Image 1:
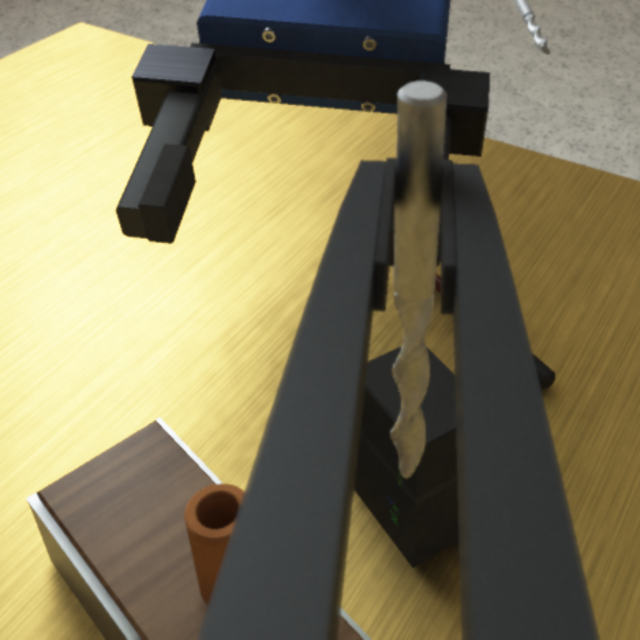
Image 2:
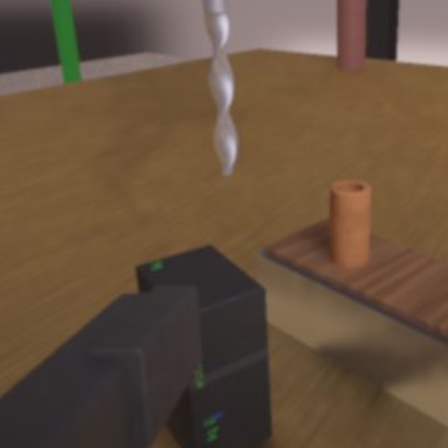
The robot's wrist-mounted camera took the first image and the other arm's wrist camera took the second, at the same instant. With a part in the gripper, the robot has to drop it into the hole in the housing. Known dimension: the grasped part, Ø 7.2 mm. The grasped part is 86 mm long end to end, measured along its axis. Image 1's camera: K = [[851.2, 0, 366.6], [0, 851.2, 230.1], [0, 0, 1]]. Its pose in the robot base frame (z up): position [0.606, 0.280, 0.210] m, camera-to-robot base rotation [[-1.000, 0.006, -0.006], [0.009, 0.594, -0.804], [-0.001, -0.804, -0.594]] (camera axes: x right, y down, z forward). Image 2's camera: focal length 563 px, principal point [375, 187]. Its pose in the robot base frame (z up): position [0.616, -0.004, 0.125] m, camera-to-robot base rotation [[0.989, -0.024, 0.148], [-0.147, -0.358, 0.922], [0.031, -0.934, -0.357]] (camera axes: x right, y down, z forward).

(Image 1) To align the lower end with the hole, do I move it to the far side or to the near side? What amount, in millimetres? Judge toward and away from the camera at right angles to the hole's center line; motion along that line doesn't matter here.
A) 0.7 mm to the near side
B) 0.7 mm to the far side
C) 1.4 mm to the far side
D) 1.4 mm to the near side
D

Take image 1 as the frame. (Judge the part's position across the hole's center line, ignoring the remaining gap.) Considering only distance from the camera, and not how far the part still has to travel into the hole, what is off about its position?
It is too far from the camera
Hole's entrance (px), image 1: [217, 509]
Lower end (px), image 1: [406, 464]
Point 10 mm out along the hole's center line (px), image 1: [212, 479]
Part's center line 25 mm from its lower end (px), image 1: [410, 379]
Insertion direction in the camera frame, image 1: [0.00, 0.80, 0.59]
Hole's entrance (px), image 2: [350, 186]
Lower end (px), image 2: [227, 172]
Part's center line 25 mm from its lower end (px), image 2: [222, 92]
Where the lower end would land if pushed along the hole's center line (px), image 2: [228, 195]
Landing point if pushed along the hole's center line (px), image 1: [405, 487]

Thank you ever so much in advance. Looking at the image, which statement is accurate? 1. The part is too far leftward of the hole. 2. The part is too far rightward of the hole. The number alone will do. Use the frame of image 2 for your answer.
1

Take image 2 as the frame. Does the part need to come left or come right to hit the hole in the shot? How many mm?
Right, 39.3 mm
